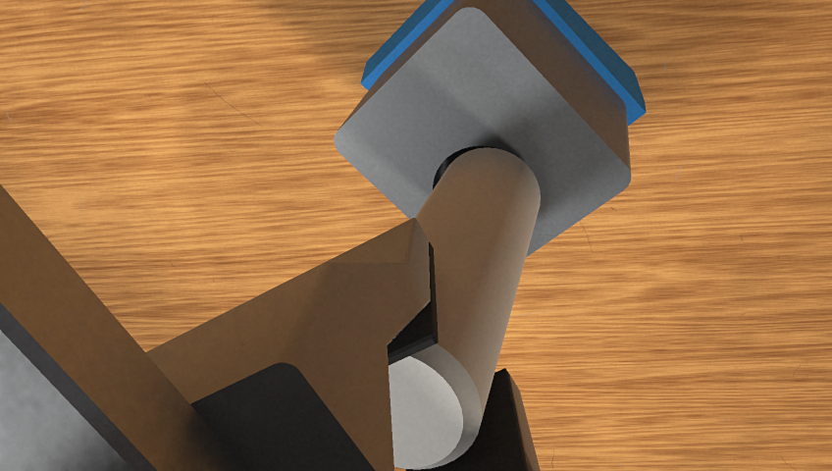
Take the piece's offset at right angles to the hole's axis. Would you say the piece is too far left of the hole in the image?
No

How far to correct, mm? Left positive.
1.5 mm

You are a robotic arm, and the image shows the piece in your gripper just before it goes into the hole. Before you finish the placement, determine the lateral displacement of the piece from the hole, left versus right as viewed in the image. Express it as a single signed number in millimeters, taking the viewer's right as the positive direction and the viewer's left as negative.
+1.5 mm

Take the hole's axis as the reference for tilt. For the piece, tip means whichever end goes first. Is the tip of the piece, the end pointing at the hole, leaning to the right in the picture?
Yes

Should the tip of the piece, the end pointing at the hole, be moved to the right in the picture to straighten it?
No

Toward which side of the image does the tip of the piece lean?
Right

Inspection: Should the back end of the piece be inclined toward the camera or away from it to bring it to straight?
The back end should be inclined 6° away from the camera.

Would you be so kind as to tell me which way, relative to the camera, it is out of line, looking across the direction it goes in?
Toward the camera
